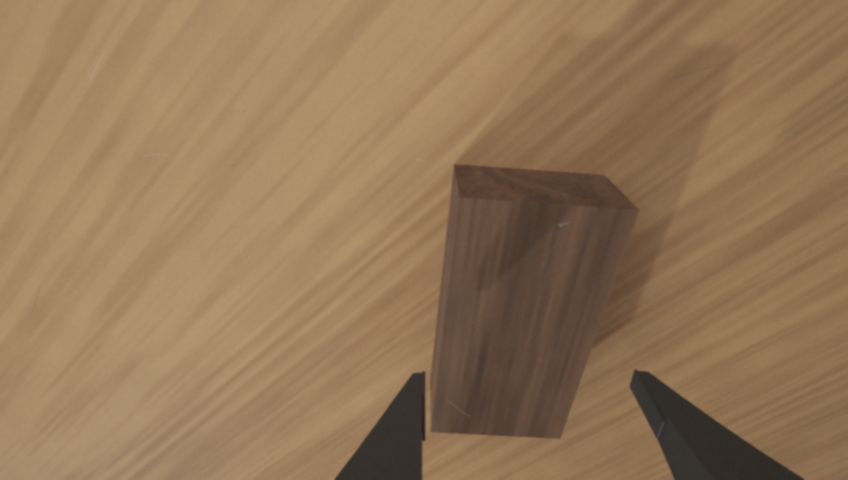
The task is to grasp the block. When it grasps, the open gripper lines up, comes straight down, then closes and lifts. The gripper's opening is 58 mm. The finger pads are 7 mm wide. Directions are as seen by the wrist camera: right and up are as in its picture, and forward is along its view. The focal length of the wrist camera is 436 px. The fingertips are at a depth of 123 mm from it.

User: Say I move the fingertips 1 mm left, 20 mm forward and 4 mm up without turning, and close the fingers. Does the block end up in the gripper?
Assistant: Yes

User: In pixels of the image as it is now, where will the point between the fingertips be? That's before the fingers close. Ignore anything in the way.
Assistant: (510, 345)
